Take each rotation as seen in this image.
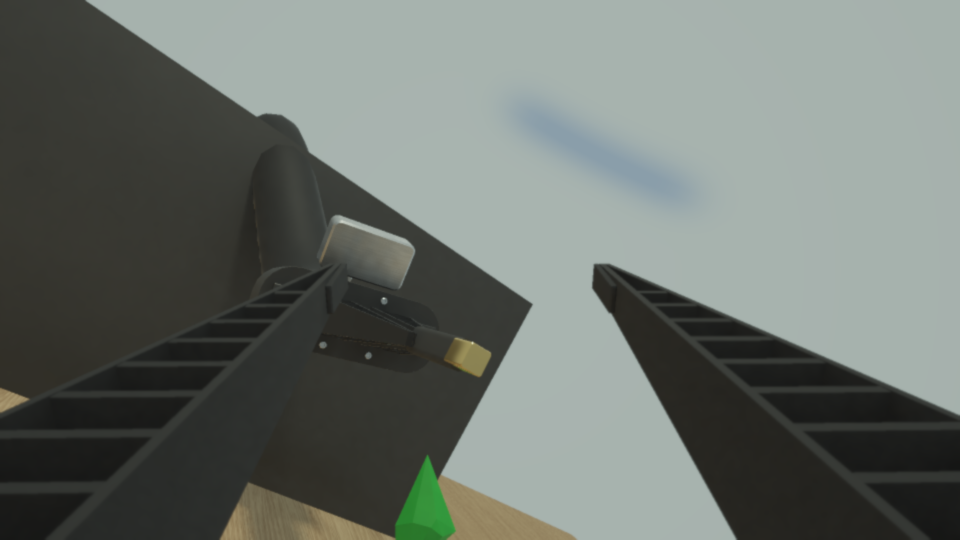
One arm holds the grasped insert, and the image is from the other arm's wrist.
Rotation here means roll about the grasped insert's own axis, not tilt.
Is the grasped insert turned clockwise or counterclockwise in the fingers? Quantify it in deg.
13.8 degrees clockwise
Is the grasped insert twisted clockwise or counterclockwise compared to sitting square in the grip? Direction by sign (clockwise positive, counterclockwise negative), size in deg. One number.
+13.8
